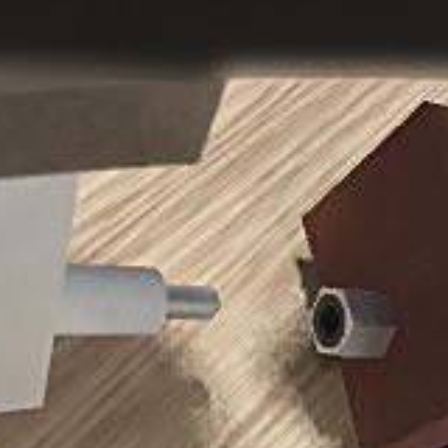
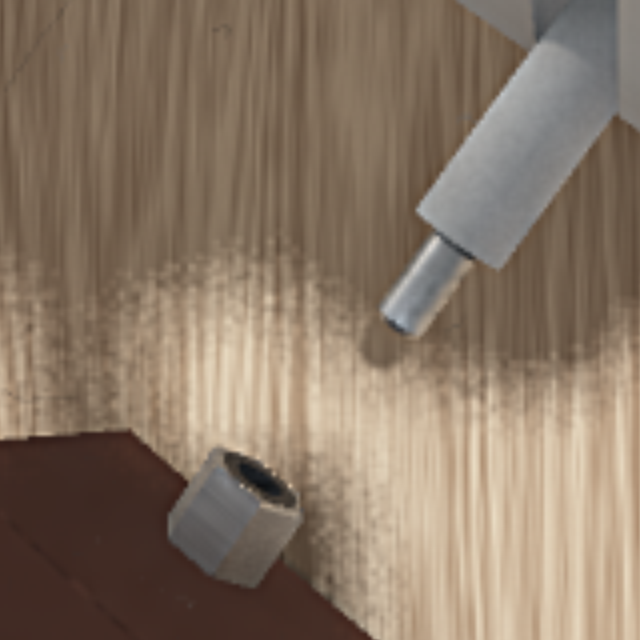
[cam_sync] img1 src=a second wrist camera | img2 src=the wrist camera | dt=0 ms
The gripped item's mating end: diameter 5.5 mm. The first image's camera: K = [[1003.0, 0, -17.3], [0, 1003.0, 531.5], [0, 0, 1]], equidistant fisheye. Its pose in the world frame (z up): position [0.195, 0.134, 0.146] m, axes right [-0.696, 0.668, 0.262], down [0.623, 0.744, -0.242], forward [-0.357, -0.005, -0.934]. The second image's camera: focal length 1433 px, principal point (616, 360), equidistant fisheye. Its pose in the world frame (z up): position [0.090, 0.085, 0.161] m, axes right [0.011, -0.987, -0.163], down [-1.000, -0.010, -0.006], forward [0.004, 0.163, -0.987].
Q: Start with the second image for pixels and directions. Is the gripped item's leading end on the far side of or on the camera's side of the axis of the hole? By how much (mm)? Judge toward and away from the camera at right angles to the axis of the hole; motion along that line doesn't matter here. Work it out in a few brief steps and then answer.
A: The second image: tip at (395, 327), hole at (260, 480)
The first image: tip at (213, 303), hole at (328, 321)
Let g be the gap along the axis, d the offset away from the second image's camera, and s the offset to the right in the second image
s ≈ 2.4 mm
In the second image it looks 20.5 mm out along the axis: 0.95 g + 0.3 d = 20.5
In the first image it looks -2.0 mm across the axis (down is positive): 0.67 d - 0.74 s = -2.0
Solving: g = 21.7 mm, d = -0.3 mm
So: Camera's side, 0.3 mm

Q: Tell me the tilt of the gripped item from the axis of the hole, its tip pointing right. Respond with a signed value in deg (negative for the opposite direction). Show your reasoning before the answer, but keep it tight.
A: Tip at (395, 327)
30 mm back along its center line: (570, 86)
If it were straight, that would be at (570, 86)
The difference has a component of 0.0 px left
At about 9.97 px/mm, that's 0.0 / 9.97 = 0.0 mm
Its rear end leans asin(0.0 / 30) = 0° that way
So: 0
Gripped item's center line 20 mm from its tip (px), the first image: (97, 299)
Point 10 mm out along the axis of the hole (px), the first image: (279, 318)
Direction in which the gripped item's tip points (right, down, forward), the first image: [0.96, -0.06, 0.28]
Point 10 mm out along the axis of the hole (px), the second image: (312, 404)
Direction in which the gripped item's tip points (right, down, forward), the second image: [-0.59, 0.80, 0.09]
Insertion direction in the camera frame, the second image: [-0.59, 0.80, 0.09]
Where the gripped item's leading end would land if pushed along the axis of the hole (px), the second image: (277, 494)
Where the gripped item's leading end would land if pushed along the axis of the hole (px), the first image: (324, 309)
